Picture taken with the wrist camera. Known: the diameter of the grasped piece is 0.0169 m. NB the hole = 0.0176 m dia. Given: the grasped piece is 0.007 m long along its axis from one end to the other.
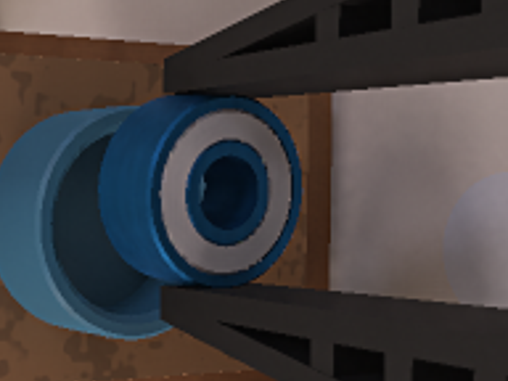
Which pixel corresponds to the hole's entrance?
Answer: [138, 222]
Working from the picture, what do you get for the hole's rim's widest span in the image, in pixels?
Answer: 187
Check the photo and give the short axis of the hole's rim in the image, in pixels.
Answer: 154
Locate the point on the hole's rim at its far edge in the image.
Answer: [212, 224]
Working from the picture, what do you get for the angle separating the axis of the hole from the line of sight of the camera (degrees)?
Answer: 35.7
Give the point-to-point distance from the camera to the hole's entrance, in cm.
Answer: 11.1 cm
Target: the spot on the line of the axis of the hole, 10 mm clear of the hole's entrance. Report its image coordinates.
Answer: [206, 226]
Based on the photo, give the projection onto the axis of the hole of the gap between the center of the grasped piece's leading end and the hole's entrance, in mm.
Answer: 4.2
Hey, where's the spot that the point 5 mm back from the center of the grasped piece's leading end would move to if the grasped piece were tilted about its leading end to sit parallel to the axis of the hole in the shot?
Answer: [211, 187]
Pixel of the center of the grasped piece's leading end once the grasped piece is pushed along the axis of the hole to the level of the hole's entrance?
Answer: [148, 187]
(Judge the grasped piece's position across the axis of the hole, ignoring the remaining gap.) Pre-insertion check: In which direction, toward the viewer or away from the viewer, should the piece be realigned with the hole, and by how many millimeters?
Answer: Toward the viewer, 1.0 mm
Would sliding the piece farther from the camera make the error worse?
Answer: Yes
